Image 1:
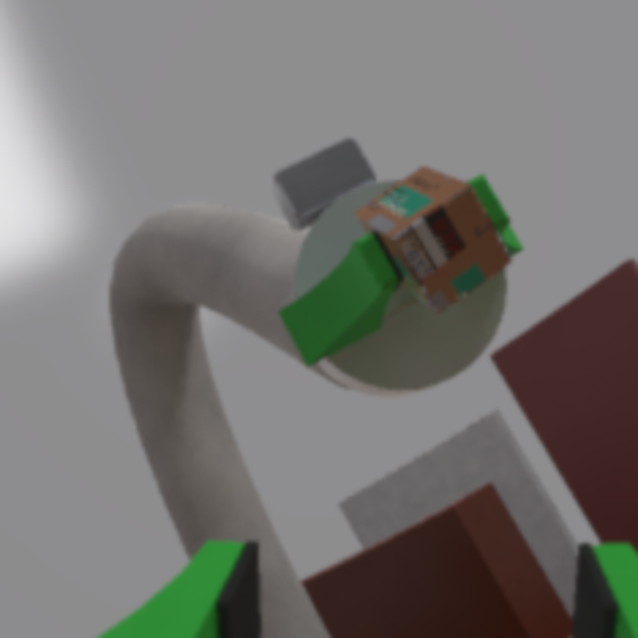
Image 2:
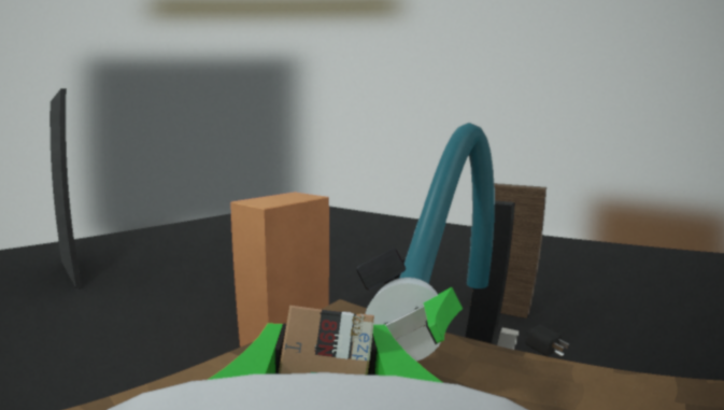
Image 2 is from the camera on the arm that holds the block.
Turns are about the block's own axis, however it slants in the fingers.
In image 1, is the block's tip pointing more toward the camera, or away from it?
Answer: toward
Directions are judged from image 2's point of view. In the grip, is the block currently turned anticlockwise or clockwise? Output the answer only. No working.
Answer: clockwise
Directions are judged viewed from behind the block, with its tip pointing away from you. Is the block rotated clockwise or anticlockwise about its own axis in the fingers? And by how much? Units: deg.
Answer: clockwise, 6.8 degrees
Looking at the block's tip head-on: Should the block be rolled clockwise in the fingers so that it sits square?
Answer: yes
